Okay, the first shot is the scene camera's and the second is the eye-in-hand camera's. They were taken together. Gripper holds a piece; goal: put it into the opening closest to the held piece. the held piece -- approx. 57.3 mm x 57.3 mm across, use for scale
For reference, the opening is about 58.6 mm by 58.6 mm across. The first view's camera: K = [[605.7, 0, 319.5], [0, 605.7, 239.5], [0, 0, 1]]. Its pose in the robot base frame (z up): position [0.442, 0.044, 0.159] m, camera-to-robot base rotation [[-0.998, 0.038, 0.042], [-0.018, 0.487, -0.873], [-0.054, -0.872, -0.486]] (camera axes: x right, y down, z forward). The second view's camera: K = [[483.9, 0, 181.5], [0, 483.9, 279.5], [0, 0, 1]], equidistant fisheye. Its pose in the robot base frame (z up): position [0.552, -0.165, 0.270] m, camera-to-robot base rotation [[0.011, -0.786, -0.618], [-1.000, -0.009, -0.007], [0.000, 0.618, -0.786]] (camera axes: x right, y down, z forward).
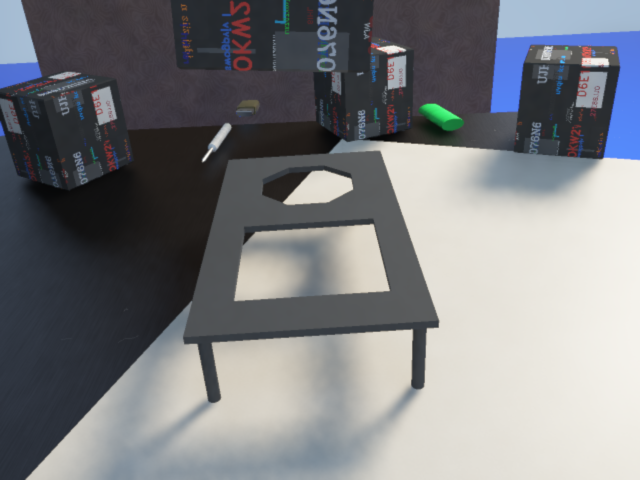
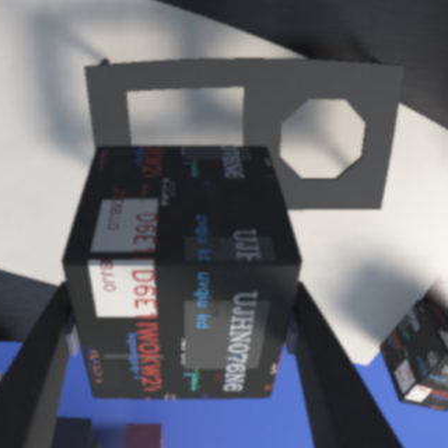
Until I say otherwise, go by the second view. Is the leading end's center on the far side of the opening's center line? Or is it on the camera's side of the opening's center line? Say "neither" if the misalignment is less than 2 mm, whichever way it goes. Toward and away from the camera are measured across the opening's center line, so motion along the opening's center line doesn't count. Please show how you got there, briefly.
The second view: leading end at (181, 213), opening at (187, 142)
The first view: leading end at (279, 51), opening at (310, 255)
Let g be the gap along the axis, d the offset away from the second view's camera, and s the offset to the right in the second view
s ≈ -2.7 mm
In the second view it looks 26.0 mm out along the axis: 0.37 g + 0.93 d + 0.01 s = 26.0
In the first view it looks 69.9 mm out along the axis: 0.86 g - 0.02 d + 0.51 s = 69.9
Solving: g = 82.8 mm, d = -4.9 mm
So: camera's side

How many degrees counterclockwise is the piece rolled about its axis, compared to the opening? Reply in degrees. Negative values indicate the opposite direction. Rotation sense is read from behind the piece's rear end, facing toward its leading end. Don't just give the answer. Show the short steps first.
Across its leading end, its midline runs from (106, 214) to (257, 214)
Matched to the opening, that would run from (107, 216) to (257, 211)
So it's rolled about 2° clockwise
So: -2

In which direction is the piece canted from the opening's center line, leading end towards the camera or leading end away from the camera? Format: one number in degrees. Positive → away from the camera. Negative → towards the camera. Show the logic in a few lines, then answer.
If it were straight, the piece would be seen about 30° from end-on
It's seen about 34° from end-on
Its rear end leans 34 - 30 = 4° away from the camera, so its leading end points towards the camera
So: -4

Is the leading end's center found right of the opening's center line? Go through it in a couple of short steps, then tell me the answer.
Leading end at (181, 213), opening at (187, 142)
Gap along the axis ≈ 82.5 mm
Pushed straight in, it lands at (181, 133)
Its miss has a component of 5.2 px left
Scale that way ≈ 1.93 px/mm
Offset = 5.2 / 1.93 = 2.7 mm
So: no
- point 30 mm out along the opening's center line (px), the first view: (305, 188)
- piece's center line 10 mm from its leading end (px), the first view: (279, 20)
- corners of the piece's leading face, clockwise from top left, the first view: (211, 34), (357, 36), (366, 72), (180, 69)
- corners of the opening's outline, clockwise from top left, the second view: (126, 92), (244, 87), (242, 190), (136, 194)
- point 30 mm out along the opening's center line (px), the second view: (187, 166)
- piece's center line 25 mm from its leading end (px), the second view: (181, 257)
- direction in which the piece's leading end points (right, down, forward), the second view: [0.00, -0.67, 0.74]
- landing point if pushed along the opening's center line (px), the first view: (297, 259)

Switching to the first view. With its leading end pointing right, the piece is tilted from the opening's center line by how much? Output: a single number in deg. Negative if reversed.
-4

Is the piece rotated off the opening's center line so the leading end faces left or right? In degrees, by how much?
4 degrees left
